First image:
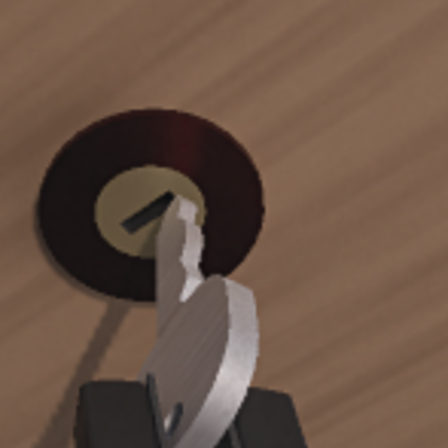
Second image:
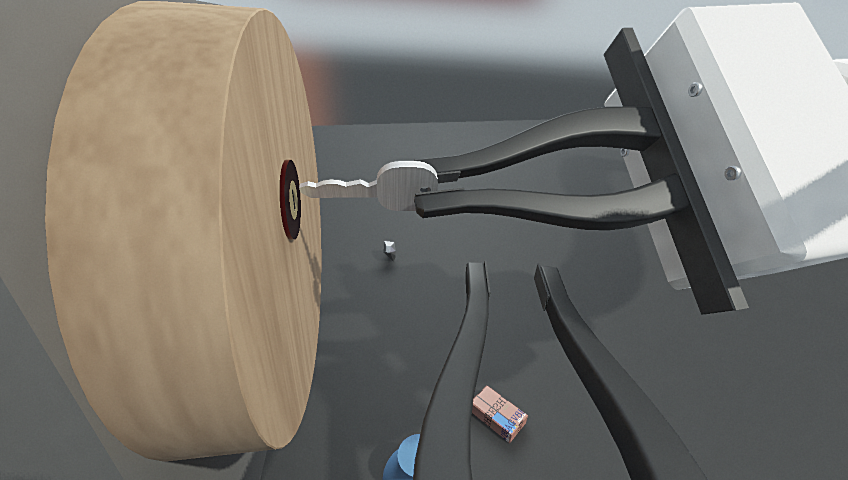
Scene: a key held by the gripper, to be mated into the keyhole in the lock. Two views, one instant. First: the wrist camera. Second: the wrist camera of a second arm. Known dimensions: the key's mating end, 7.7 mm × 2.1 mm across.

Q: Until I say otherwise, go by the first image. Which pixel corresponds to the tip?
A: (179, 205)

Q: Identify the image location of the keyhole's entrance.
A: (149, 212)

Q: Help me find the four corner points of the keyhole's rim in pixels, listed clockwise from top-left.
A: (119, 223), (169, 189), (180, 202), (130, 235)

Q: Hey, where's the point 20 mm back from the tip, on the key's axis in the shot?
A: (182, 293)

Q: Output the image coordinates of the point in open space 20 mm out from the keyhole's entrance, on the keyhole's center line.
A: (152, 306)

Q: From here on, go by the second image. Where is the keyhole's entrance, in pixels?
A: (293, 200)

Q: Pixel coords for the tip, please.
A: (300, 188)

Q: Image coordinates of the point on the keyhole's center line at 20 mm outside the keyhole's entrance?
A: (350, 199)

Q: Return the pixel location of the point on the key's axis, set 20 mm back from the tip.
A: (358, 187)

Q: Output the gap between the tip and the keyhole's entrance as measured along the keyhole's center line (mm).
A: 2.7

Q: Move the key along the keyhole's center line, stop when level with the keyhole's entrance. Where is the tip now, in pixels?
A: (292, 188)

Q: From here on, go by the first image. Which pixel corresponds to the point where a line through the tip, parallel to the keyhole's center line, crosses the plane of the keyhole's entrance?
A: (178, 193)

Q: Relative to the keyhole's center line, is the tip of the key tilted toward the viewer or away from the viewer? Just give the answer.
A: Away

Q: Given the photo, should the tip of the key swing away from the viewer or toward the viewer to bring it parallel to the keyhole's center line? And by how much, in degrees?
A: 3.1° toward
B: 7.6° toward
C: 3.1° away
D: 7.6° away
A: A

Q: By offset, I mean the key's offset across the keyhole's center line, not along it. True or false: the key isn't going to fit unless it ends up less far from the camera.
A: False

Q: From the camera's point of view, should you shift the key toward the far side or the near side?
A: The far side

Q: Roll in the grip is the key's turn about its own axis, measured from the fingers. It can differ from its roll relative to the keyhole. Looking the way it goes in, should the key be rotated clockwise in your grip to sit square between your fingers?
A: No

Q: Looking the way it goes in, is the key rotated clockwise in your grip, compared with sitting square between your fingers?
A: Yes

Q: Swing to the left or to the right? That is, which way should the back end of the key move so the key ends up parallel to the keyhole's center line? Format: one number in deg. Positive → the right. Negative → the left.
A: 0.8

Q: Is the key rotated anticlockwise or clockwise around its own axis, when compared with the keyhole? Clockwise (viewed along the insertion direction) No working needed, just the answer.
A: Anticlockwise

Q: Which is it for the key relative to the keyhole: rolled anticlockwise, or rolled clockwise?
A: Anticlockwise
